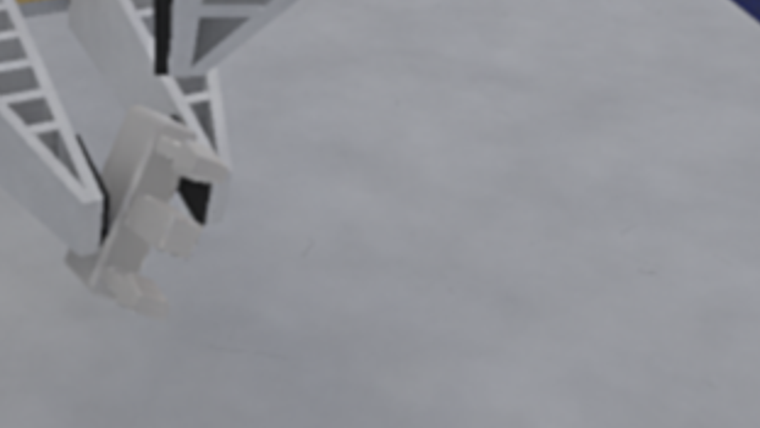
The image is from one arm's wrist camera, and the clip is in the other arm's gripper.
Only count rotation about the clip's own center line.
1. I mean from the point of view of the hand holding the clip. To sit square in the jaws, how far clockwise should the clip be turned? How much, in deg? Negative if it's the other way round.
31
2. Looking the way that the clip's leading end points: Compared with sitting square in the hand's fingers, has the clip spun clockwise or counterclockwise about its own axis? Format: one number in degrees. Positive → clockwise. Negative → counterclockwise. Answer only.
-31
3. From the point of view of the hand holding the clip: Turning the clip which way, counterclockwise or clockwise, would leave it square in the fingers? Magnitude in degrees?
Clockwise, 31°
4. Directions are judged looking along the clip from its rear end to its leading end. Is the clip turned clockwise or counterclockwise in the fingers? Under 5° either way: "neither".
Counterclockwise
